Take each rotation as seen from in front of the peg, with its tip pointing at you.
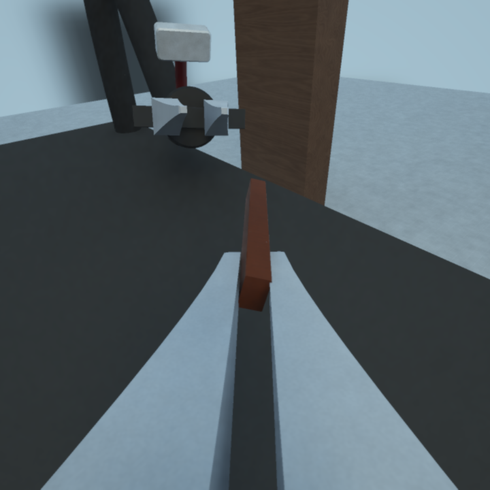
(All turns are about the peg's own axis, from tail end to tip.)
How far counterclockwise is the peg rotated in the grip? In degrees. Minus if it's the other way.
14.8
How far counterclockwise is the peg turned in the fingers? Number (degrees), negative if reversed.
14.8
